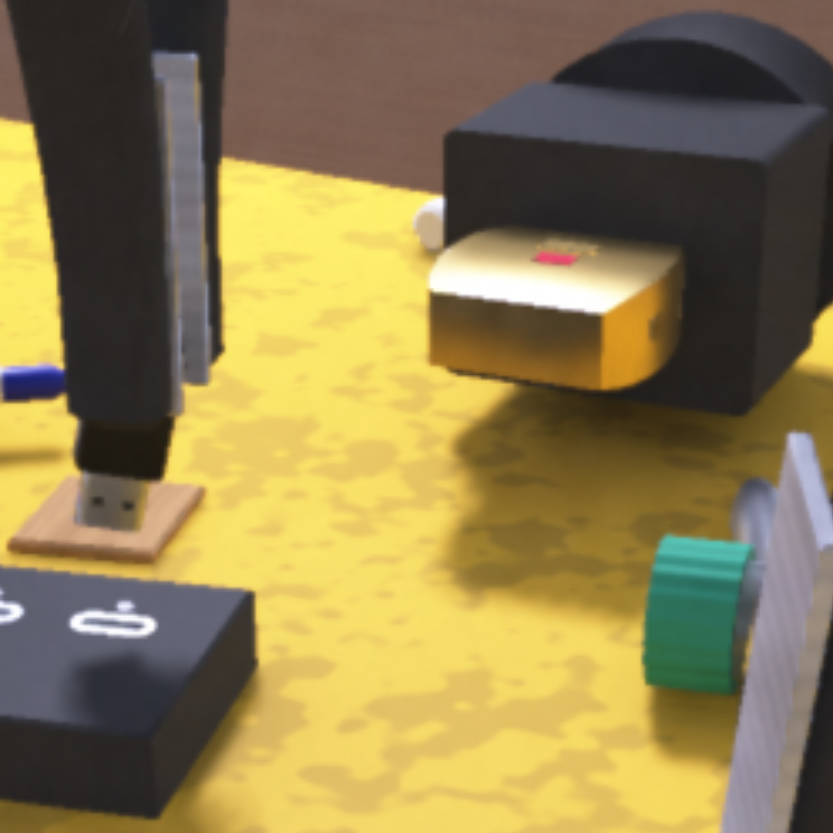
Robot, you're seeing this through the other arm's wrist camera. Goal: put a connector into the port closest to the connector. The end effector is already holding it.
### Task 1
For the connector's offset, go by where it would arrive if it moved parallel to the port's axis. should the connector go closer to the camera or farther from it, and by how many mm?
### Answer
closer to the camera, 1.5 mm

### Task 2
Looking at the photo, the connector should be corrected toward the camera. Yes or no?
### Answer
Yes

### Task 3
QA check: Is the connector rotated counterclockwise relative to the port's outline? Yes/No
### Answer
Yes

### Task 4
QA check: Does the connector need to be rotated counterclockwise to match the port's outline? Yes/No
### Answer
No

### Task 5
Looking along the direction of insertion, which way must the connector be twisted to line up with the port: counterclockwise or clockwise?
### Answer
clockwise

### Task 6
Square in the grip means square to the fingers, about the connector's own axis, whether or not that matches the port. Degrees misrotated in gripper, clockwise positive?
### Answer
-25°

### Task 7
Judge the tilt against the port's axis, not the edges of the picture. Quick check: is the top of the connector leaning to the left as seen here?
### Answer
No.

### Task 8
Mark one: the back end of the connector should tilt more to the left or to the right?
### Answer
left
